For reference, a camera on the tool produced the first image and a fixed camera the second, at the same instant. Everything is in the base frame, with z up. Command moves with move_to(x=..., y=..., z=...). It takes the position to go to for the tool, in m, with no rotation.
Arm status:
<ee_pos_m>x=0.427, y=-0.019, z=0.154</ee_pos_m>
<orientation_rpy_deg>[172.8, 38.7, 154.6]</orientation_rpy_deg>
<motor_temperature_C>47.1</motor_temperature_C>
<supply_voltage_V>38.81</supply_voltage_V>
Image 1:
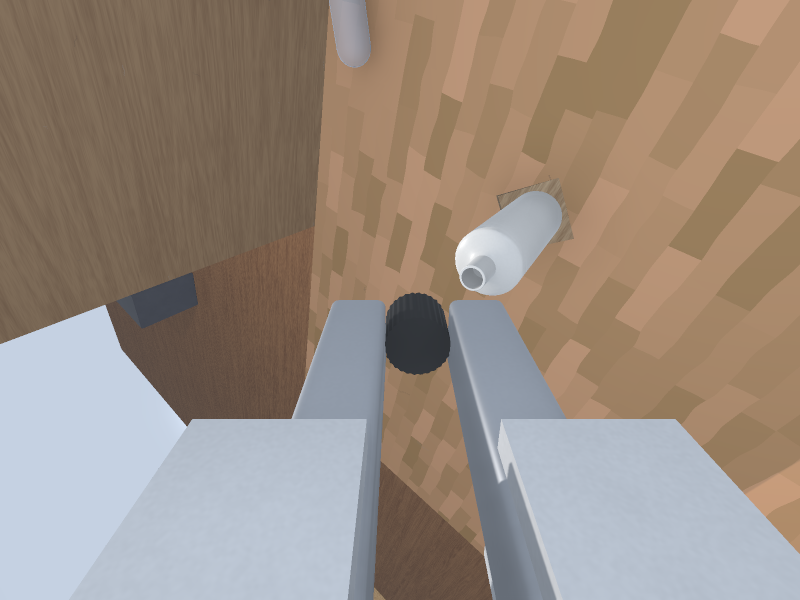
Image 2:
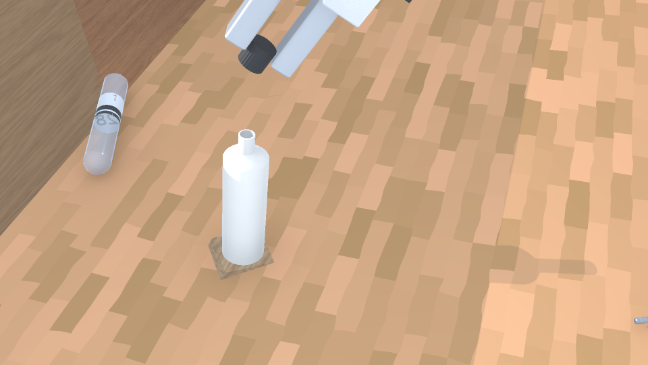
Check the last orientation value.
[172.8, 38.7, 154.6]
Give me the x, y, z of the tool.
x=0.427, y=-0.019, z=0.154
